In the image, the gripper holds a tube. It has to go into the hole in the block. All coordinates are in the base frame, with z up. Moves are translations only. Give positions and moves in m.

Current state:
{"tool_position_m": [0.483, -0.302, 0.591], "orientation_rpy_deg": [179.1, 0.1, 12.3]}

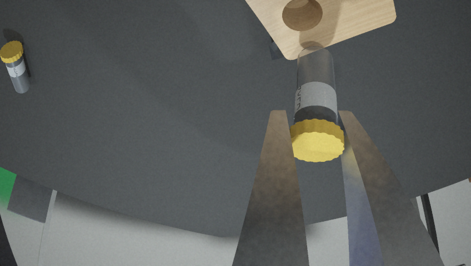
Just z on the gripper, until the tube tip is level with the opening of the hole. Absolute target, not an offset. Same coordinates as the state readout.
[0.483, -0.302, 0.581]
